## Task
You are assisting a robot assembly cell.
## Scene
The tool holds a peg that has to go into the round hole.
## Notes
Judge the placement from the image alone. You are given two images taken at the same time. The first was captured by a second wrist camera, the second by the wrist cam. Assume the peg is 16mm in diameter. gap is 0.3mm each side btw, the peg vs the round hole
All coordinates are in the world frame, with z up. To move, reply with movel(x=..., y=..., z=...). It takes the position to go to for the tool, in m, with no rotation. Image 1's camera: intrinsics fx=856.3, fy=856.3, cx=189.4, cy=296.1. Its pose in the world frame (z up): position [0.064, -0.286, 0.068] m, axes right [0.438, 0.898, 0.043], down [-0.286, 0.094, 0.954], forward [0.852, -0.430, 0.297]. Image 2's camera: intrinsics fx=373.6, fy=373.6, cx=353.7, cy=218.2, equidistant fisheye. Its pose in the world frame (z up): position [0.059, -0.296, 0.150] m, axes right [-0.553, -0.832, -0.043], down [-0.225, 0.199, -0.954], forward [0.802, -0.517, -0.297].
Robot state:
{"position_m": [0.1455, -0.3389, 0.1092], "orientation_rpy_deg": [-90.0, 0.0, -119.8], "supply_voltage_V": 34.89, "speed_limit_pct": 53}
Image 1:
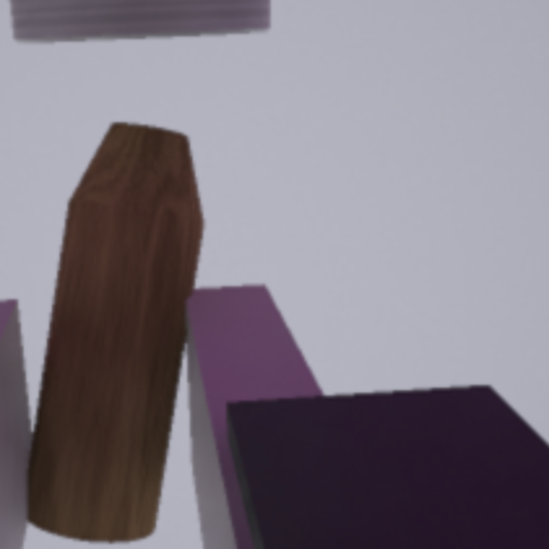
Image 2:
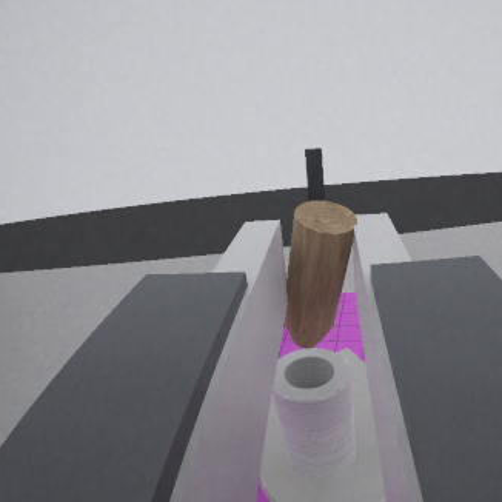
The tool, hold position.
movel(x=0.1455, y=-0.3389, z=0.1092)
